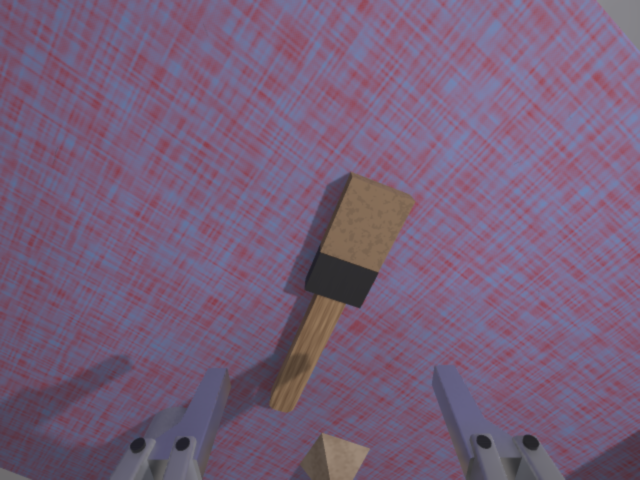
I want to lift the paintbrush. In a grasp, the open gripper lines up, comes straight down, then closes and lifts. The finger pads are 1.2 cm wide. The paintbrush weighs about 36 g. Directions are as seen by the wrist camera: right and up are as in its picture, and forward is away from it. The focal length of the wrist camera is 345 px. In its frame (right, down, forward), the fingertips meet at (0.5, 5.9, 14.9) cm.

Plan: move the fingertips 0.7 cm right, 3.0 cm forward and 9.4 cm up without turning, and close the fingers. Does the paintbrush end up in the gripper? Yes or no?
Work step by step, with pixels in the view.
Open fingertips: (257, 174) and (427, 170)
Their height above the table: 0.5 cm
Way in: clear.
The fingers overlap it by 0.7 cm from their tips.
They only catch its edge, so the first finger pushes it aside.
Answer: No

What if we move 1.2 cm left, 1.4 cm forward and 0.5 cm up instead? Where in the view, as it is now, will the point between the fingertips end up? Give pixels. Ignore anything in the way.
(305, 354)

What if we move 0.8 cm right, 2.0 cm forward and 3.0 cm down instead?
(344, 422)

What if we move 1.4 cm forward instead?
(329, 365)

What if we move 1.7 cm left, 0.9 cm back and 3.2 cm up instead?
(289, 306)

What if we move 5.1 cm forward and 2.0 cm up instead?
(327, 307)

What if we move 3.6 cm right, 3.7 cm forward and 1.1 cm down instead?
(395, 370)

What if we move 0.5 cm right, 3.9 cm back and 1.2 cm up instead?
(348, 387)

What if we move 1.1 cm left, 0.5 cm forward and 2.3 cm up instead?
(306, 321)
